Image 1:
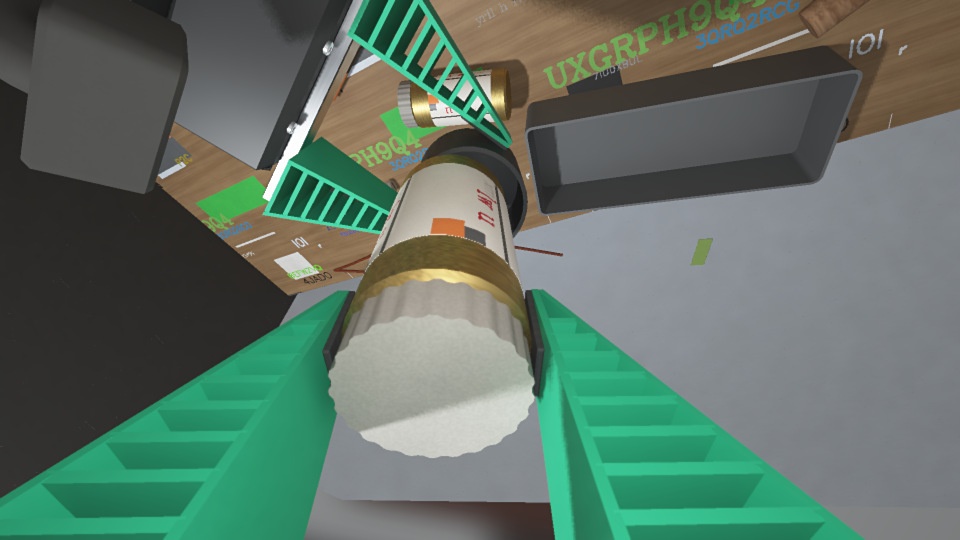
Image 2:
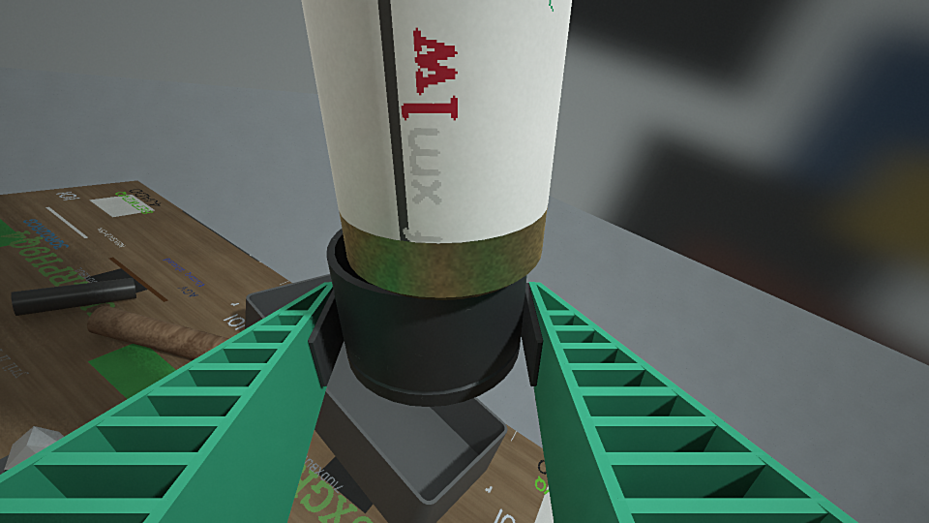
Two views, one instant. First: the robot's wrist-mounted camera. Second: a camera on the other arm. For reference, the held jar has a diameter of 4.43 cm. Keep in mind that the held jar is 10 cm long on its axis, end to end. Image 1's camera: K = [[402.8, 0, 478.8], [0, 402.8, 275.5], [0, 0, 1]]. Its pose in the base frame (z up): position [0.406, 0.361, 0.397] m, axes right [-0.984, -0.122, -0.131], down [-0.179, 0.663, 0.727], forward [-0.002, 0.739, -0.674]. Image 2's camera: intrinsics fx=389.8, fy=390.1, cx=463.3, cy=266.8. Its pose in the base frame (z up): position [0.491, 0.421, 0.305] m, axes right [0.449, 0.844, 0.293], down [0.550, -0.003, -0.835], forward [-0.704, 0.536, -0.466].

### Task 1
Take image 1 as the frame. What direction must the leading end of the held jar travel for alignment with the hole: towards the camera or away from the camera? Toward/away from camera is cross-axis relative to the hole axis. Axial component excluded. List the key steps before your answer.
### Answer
Image 1: leading end at [452, 206], hole at [469, 206]
Image 2: leading end at [445, 249], hole at [429, 239]
Let g be the gap along the axis, d the offset away from image 1's camera, and s the offset to the right in image 1
s ≈ -7.0 mm
In image 1 it looks 0.3 mm out along the axis: 0.38 g + 0.92 d + 0.05 s = 0.3
In image 2 it looks -2.6 mm out along the axis: 0.89 g + 0.19 d + 0.41 s = -2.6
Solving: g = 0.2 mm, d = 0.6 mm
Final answer: Towards
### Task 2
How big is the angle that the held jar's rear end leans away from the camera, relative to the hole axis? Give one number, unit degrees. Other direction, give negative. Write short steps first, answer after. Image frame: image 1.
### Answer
Leading end at [452, 206]
50 mm back along its center line: [445, 268]
If it were straight, that would be at [445, 268]
The difference has a component of 0.0 px away from the camera
At about 2.74 px/mm, that's 0.0 / 2.74 = 0.0 mm
Its rear end leans asin(0.0 / 50) = 0° that way
Final answer: 0
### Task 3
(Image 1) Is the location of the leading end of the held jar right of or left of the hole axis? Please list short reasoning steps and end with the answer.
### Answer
Leading end at [452, 206], hole at [469, 206]
Gap along the axis ≈ 0.2 mm
Pushed straight in, it lands at [452, 206]
Its miss has a component of 16.8 px left
Scale that way ≈ 2.4 px/mm
Offset = 16.8 / 2.4 = 7.0 mm
Final answer: Left
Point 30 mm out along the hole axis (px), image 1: [468, 238]
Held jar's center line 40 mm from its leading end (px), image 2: [440, 56]
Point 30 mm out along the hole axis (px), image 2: [423, 110]
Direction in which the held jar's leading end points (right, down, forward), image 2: [0.00, 0.86, 0.51]
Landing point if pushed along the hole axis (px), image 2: [445, 250]
